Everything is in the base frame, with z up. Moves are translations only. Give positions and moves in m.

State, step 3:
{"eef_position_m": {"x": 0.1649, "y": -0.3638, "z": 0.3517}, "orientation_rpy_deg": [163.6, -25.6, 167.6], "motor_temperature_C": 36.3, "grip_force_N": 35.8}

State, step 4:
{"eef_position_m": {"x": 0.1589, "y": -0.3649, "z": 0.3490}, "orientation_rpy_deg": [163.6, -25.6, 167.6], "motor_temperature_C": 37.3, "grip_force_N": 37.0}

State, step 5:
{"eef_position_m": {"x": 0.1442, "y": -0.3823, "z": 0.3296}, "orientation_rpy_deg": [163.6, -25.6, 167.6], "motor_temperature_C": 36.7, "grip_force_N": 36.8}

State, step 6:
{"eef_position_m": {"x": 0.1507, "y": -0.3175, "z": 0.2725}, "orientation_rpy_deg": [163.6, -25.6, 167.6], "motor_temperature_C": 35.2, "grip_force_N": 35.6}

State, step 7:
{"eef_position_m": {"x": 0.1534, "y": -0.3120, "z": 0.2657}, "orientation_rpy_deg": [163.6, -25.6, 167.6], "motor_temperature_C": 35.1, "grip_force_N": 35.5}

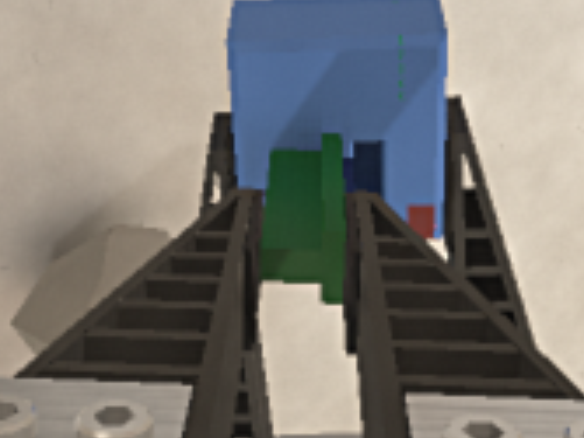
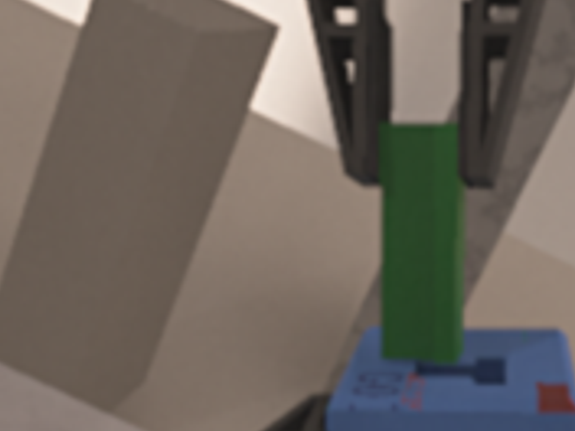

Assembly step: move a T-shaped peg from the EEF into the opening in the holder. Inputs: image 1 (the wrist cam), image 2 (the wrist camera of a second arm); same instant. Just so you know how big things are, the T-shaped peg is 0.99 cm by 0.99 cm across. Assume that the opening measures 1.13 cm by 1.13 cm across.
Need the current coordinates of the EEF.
{"x": 0.1534, "y": -0.3120, "z": 0.2657}
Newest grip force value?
35.5 N
